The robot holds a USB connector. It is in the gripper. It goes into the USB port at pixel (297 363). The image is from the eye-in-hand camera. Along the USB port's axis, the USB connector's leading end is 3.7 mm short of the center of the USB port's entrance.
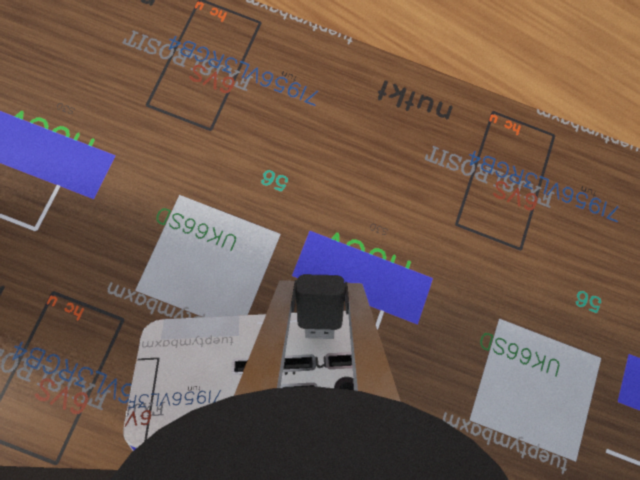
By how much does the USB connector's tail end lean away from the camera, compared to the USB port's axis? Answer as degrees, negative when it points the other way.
-5
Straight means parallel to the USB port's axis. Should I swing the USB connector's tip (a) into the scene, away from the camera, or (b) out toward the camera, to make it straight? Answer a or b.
b
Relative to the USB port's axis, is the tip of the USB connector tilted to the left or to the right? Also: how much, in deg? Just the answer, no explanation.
right, 1°
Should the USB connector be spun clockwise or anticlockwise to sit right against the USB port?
anticlockwise
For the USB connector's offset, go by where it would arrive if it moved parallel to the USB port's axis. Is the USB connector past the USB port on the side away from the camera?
Yes
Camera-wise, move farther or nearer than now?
Nearer
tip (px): (319, 333)
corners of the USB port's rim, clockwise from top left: (281, 358), (312, 356), (313, 367), (281, 369)
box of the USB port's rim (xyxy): [281, 356, 313, 369]
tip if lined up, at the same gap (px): (297, 358)
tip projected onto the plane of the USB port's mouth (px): (319, 338)
